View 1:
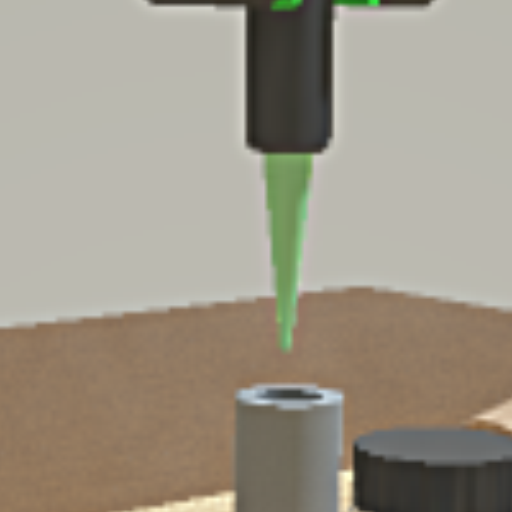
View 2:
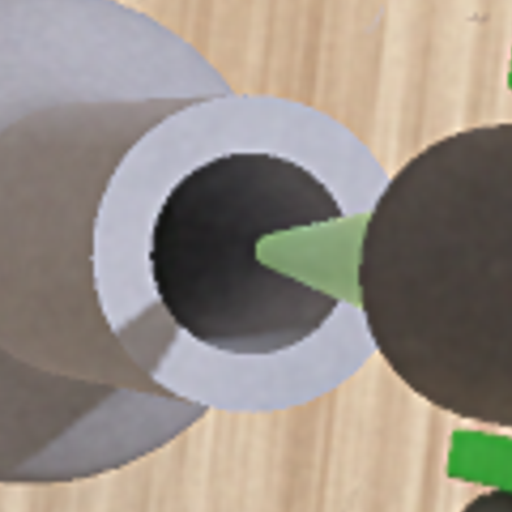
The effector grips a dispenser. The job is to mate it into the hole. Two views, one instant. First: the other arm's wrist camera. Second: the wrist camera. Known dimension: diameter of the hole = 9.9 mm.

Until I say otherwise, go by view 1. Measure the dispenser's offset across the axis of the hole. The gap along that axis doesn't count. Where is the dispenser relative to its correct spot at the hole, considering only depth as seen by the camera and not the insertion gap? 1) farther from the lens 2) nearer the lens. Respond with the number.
1
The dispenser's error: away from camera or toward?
Away from the camera.
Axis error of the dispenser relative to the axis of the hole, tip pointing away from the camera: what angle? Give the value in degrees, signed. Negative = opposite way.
0
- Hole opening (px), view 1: (289, 395)
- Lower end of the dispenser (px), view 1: (285, 349)
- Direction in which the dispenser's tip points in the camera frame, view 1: [-0.01, 0.94, 0.33]
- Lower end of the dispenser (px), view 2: (270, 250)
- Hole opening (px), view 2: (250, 253)
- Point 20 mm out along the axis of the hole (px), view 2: (400, 266)
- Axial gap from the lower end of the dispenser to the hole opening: 6.5 mm
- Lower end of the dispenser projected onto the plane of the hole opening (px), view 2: (226, 246)
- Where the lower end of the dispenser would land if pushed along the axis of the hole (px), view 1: (284, 394)
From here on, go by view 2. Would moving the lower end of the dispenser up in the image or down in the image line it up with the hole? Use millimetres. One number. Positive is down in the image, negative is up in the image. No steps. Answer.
0.2
